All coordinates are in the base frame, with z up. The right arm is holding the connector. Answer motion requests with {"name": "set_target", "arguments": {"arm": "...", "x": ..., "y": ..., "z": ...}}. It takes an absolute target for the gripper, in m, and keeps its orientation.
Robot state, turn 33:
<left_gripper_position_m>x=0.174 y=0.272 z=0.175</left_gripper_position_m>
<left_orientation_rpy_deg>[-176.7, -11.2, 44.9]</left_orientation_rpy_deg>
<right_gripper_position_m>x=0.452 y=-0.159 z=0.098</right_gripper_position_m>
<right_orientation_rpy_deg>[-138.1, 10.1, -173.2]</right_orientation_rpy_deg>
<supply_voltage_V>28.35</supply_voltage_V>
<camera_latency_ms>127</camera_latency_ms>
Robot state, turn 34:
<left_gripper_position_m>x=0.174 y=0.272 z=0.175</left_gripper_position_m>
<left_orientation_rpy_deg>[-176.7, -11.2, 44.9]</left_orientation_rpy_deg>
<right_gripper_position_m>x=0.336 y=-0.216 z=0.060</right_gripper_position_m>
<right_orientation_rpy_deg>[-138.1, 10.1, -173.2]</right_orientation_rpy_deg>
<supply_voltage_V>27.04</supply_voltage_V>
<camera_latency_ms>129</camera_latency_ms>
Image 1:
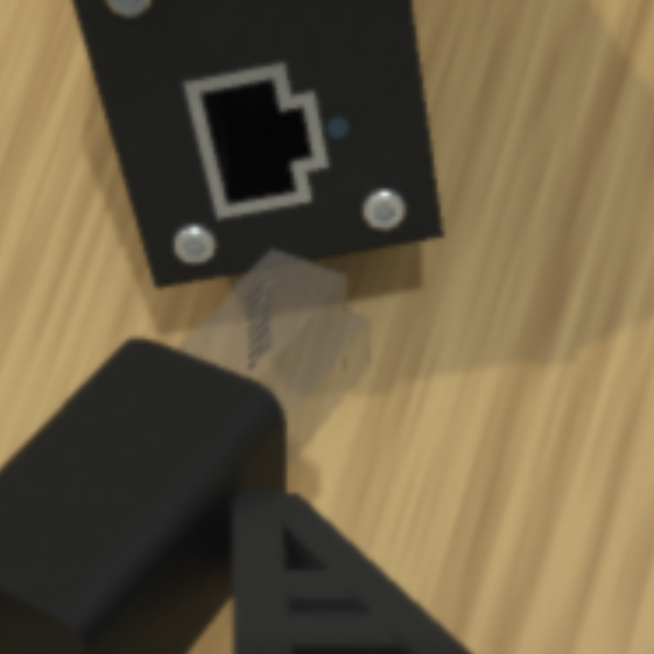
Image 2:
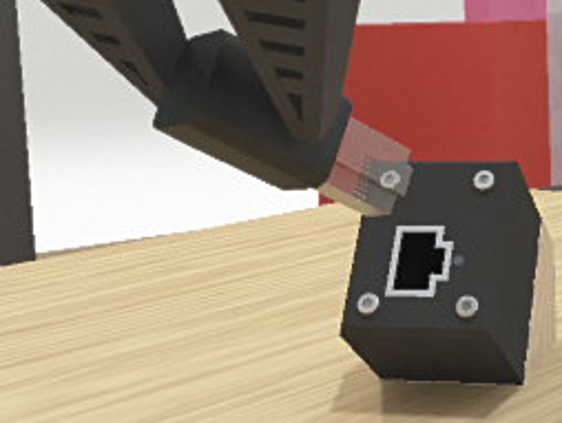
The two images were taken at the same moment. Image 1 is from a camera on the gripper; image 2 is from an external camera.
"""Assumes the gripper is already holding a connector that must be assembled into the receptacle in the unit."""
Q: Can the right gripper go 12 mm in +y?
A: {"name": "set_target", "arguments": {"arm": "right", "x": 0.336, "y": -0.204, "z": 0.060}}
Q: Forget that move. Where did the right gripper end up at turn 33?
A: x=0.452 y=-0.159 z=0.098
